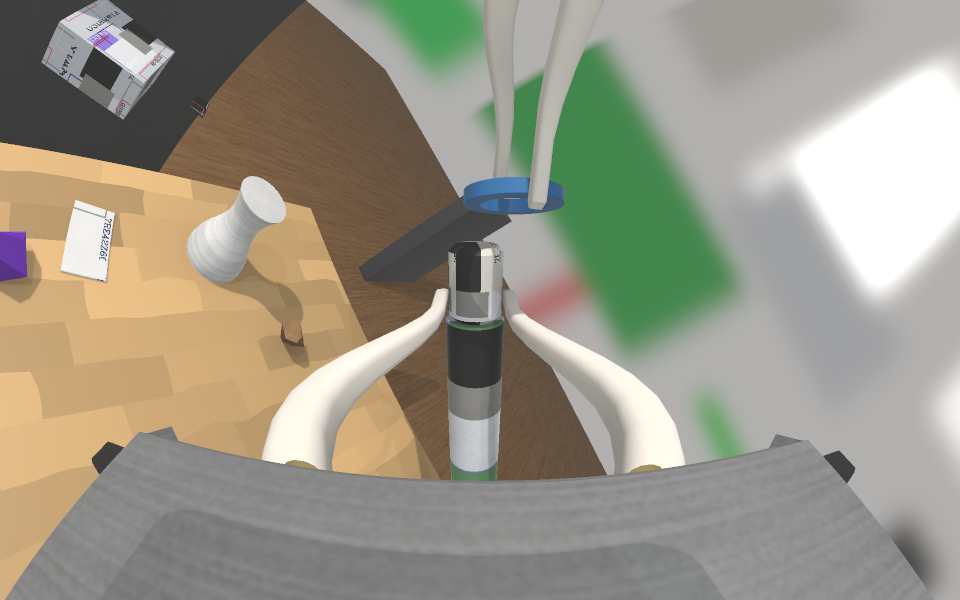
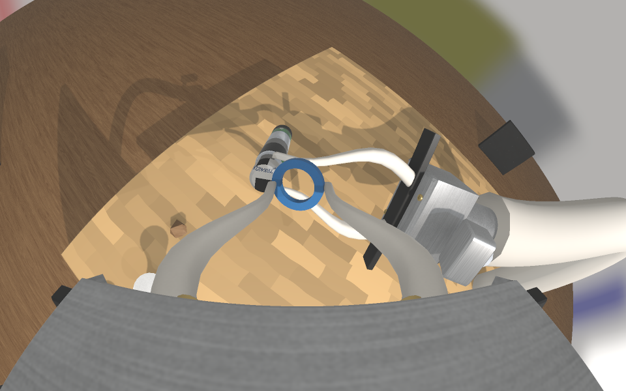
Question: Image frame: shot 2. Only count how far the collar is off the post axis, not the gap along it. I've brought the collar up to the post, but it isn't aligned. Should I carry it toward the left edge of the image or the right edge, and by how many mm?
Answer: The left edge, 20.7 mm
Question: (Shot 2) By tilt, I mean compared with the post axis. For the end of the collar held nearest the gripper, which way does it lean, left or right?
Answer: left
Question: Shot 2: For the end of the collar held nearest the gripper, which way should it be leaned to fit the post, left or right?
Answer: right
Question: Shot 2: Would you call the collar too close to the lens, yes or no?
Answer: Yes
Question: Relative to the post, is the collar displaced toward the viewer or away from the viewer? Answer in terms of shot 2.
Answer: Toward the viewer
